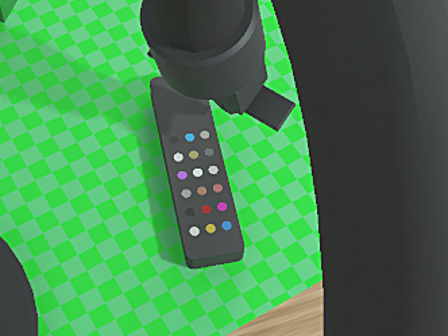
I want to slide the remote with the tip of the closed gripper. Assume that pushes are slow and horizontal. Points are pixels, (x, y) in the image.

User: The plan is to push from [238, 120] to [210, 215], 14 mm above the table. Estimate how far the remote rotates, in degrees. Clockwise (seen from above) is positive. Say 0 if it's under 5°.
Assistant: 14
